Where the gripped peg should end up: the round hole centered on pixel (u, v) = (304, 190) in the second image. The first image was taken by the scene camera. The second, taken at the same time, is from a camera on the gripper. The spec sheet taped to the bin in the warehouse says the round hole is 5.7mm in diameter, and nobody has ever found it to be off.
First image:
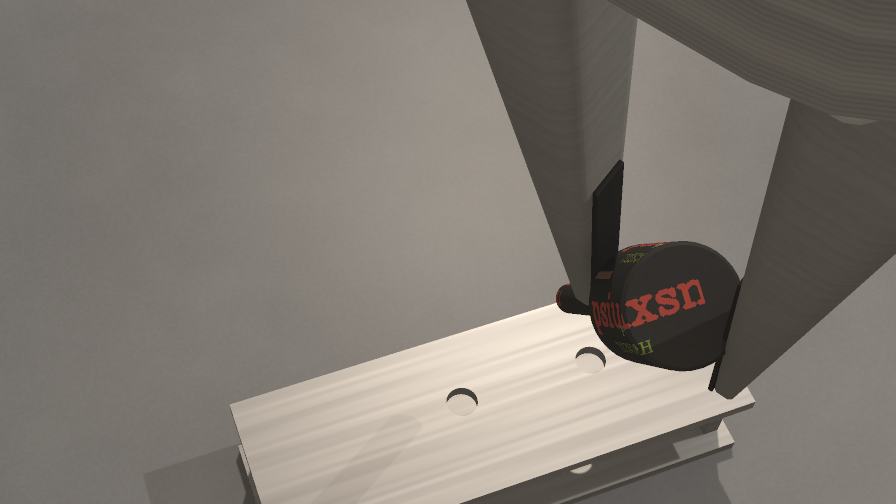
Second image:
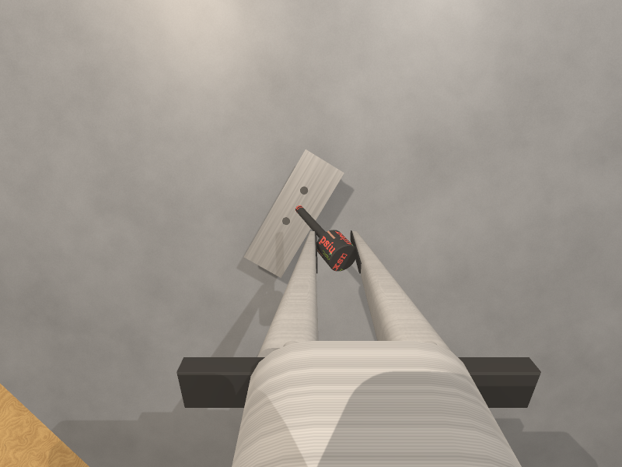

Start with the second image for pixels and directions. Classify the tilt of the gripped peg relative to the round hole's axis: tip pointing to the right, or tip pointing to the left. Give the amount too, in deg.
25° left

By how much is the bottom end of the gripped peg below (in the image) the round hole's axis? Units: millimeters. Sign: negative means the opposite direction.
9.3

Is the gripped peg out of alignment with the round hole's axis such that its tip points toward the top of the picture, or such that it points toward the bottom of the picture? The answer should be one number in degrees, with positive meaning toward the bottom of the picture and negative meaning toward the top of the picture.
-20

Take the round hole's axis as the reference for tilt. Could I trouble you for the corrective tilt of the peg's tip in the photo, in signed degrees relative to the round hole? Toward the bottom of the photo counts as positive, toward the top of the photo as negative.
+20°
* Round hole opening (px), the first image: (590, 360)
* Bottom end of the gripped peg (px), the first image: (570, 298)
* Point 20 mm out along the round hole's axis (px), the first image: (605, 303)
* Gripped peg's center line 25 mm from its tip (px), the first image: (613, 301)
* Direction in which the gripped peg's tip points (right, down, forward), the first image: [-0.16, 0.02, 0.99]
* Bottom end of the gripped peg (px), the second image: (299, 208)
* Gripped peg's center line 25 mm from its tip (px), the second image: (316, 228)
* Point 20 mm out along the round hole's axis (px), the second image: (303, 192)
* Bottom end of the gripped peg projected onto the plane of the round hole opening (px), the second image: (300, 203)
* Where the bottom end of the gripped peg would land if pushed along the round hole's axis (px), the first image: (550, 386)
